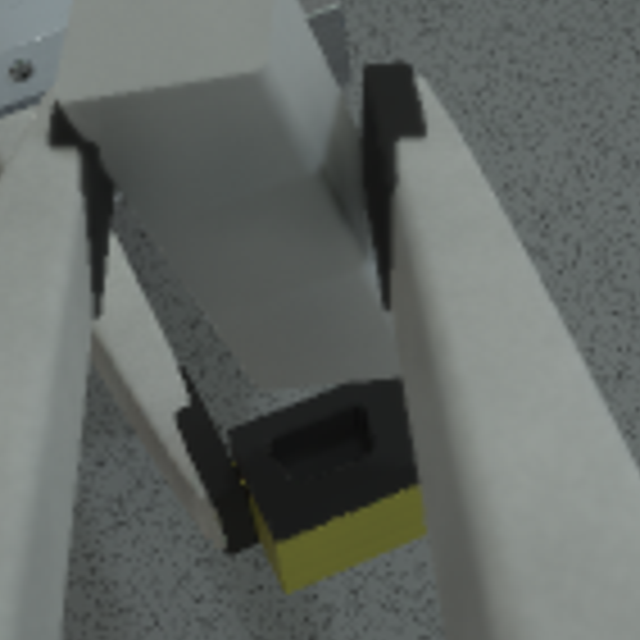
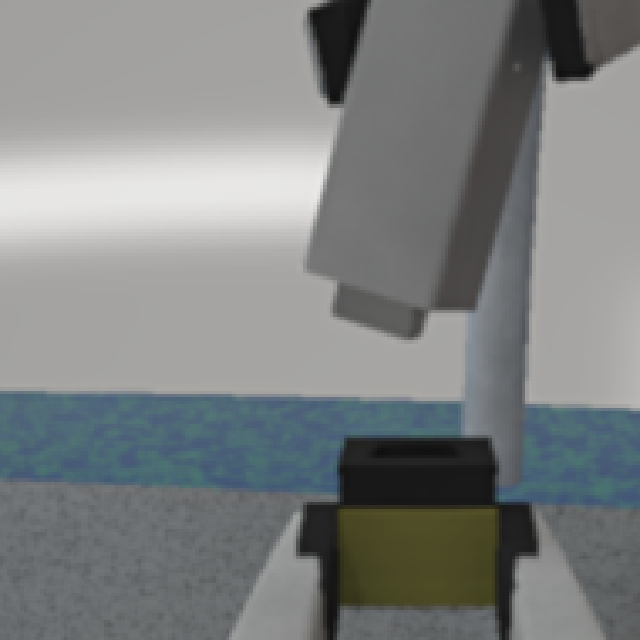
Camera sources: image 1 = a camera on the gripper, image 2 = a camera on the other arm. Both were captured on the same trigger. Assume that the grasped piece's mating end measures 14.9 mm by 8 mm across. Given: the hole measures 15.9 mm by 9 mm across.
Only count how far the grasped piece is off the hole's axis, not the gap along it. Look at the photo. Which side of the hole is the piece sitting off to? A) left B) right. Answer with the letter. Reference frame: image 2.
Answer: A
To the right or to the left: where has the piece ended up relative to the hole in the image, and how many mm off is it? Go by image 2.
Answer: To the left, 6 mm
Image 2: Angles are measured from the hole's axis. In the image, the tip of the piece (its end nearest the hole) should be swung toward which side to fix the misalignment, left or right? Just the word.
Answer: right
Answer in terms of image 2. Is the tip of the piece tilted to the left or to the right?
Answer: The tip is tilted to the left.
